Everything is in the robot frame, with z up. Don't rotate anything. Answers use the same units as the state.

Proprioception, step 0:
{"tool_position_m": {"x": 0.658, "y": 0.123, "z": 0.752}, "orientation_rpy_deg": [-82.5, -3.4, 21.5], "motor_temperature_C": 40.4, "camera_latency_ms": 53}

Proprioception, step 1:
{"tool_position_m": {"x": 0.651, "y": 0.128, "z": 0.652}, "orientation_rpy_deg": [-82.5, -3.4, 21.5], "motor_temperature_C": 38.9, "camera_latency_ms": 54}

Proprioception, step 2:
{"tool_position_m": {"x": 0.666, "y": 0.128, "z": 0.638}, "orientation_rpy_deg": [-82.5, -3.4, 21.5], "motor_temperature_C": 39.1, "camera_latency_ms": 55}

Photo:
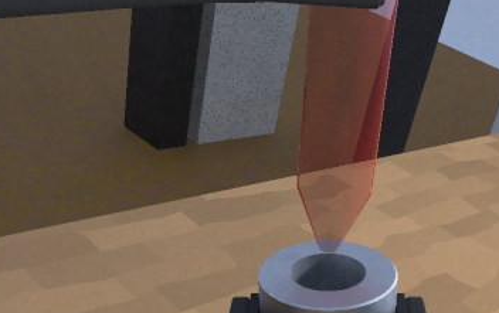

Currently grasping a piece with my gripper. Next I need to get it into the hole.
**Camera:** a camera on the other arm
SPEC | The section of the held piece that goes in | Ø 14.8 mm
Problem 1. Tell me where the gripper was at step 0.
{"x": 0.658, "y": 0.123, "z": 0.752}

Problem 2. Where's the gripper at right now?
{"x": 0.666, "y": 0.128, "z": 0.638}
